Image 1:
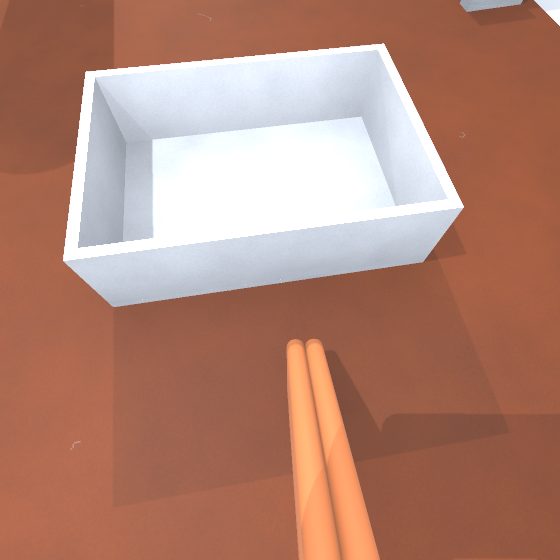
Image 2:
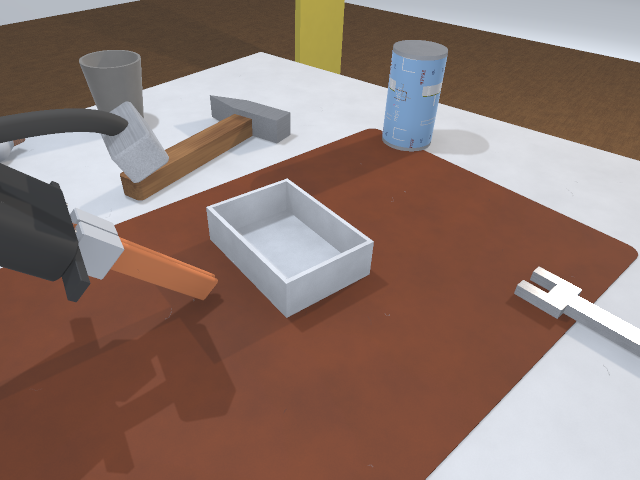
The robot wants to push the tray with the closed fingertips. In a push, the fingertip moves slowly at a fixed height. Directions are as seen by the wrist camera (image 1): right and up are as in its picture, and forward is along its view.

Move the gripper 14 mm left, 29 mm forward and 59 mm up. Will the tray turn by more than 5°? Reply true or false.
false

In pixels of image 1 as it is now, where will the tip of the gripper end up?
[267, 211]

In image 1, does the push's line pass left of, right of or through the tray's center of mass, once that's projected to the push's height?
Through it
